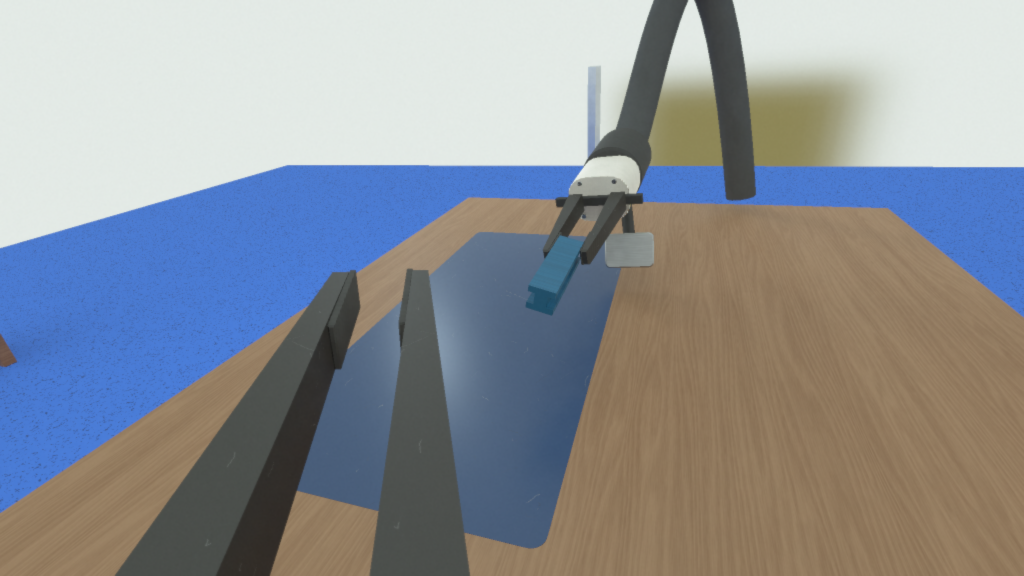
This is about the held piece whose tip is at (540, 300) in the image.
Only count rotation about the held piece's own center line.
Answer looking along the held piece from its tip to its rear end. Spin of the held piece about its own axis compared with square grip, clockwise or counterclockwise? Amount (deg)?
clockwise, 18 degrees

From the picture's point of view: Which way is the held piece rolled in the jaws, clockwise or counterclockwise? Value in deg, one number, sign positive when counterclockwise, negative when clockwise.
-18
